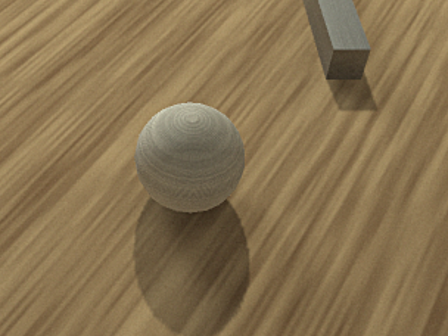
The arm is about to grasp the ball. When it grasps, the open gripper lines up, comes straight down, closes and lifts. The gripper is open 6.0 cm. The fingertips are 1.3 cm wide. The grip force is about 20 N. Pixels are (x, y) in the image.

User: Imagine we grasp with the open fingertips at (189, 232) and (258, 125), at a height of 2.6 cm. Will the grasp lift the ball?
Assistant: No.
